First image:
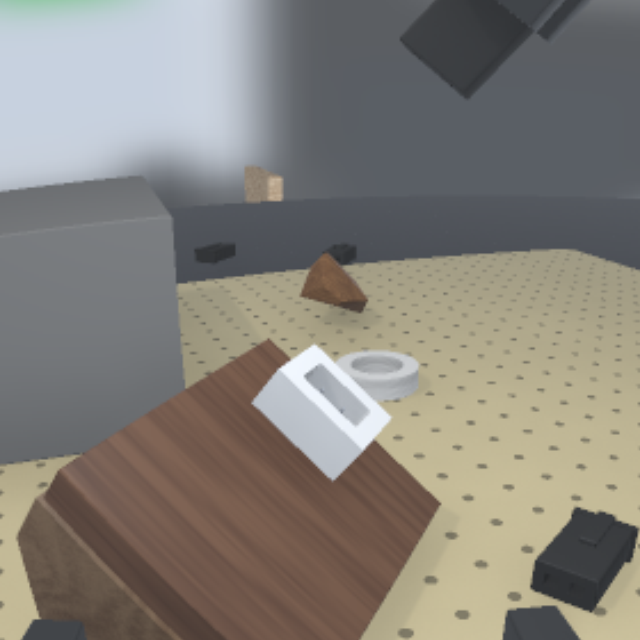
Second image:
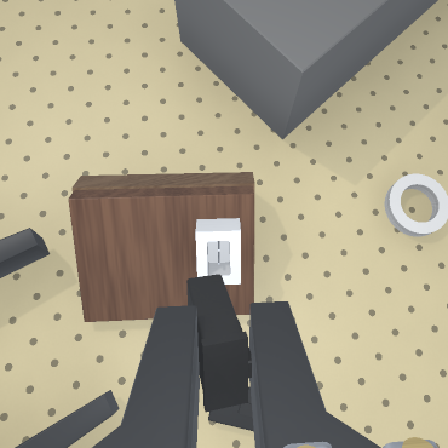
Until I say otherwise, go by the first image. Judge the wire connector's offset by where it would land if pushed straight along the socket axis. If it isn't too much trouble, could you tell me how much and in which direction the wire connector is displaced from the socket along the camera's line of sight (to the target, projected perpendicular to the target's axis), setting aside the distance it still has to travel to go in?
1.1 mm away from the camera
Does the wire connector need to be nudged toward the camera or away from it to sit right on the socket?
Toward it
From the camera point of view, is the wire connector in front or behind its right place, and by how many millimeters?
Behind, 1.1 mm
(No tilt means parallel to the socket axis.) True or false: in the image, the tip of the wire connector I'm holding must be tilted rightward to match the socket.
True
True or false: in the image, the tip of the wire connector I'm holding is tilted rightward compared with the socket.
False
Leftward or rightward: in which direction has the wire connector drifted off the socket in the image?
Leftward
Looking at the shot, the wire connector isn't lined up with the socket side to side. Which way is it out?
Left
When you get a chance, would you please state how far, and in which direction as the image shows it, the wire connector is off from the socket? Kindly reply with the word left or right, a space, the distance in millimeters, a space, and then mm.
left 25.7 mm
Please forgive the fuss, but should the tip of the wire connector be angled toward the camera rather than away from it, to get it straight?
No
